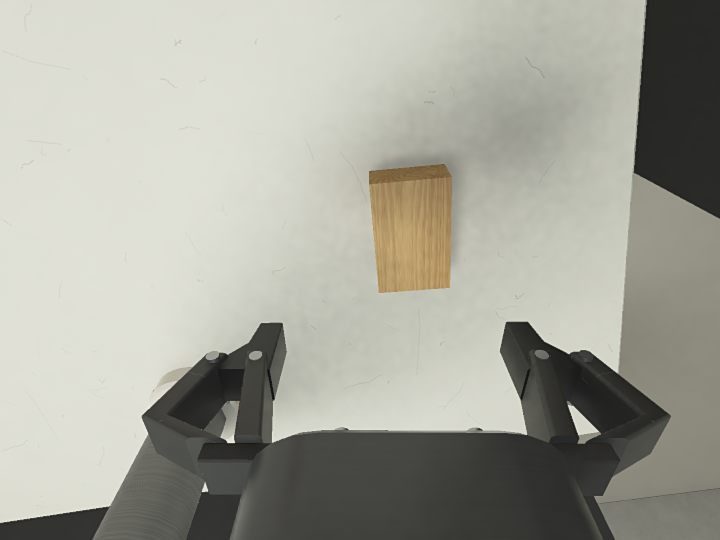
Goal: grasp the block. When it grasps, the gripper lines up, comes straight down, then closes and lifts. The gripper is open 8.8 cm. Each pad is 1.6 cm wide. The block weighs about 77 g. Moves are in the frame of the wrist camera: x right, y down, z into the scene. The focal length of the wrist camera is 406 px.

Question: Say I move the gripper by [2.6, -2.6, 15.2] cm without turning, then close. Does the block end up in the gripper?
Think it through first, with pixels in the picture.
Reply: Open fingertips: [353, 272] and [466, 271]
Their height above the table: 0.9 cm
Way in: clear.
The fingers overlap it by 2.0 cm from their tips.
Width at the pads: 5.3 cm
Once gripped, the pads press on it head-on.
Weight: about 77 g
Center of mass: [410, 230], 3.9 cm horizontally from the middle of where it's gripped
The pads can hold that.
Answer: Yes
